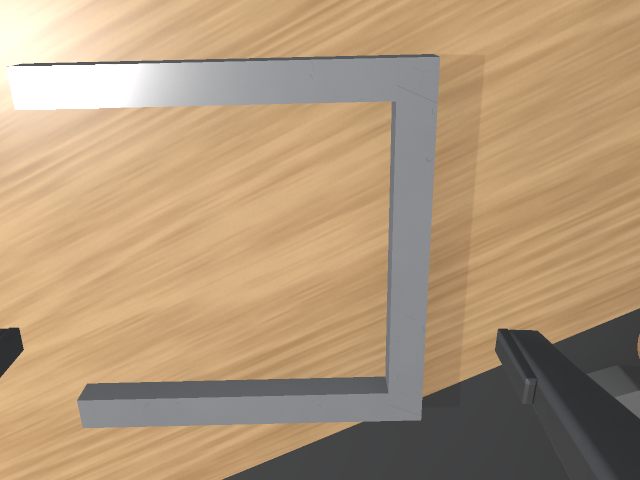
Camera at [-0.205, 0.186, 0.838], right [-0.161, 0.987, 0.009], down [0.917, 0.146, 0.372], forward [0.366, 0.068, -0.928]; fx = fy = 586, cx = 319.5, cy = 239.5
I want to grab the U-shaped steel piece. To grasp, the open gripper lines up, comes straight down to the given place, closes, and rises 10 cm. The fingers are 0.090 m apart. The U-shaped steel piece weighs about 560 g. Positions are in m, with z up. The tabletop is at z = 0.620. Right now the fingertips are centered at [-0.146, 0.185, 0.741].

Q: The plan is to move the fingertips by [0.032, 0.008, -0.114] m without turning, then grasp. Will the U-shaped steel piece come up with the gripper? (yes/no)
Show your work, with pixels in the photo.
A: Open fingertips: [179, 256] and [409, 257]
Their height above the table: 0.007 m
Way in: a finger hits the U-shaped steel piece at [412, 257].
Answer: no

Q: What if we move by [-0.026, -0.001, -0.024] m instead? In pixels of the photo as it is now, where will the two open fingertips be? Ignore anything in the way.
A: [64, 171] and [489, 174]

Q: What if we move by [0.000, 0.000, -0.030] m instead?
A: [81, 270] and [459, 272]

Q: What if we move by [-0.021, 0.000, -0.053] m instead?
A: [114, 162] and [459, 164]

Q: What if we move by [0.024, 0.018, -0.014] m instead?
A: [134, 406] and [525, 406]
